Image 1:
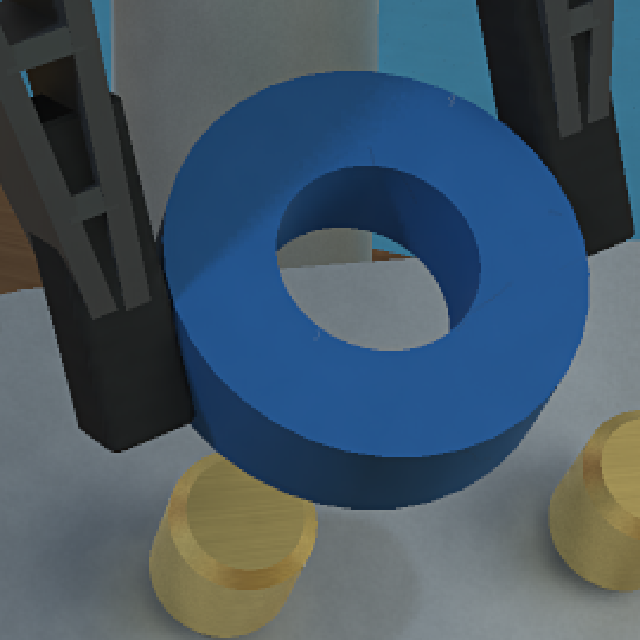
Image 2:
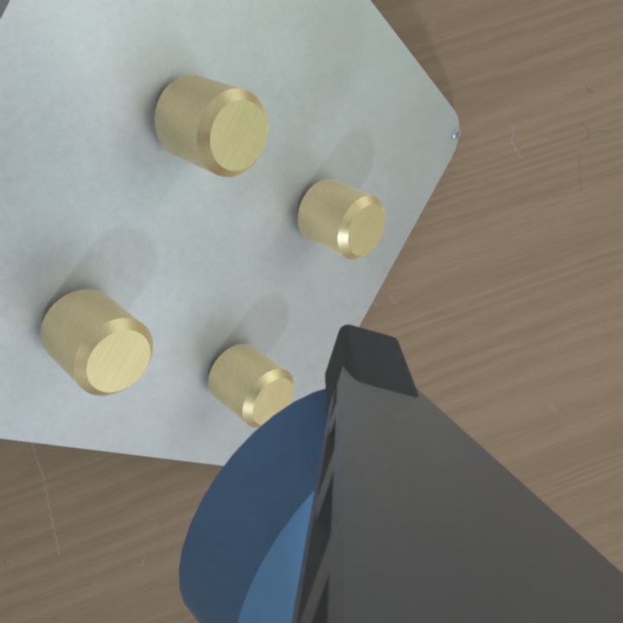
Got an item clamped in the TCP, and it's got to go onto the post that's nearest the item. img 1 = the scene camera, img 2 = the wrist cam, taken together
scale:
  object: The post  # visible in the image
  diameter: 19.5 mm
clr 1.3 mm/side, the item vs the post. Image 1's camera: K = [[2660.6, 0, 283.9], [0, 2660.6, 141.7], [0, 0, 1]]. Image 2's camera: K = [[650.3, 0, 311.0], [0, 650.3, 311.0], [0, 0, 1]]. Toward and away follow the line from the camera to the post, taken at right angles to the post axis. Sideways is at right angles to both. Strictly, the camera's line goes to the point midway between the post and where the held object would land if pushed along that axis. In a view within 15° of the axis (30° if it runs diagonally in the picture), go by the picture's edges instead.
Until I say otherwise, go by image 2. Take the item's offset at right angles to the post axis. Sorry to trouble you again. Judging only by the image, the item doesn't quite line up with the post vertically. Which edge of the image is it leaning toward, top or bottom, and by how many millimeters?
Top, 2 mm

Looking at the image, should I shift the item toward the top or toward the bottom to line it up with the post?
Shift it toward the bottom of the image.
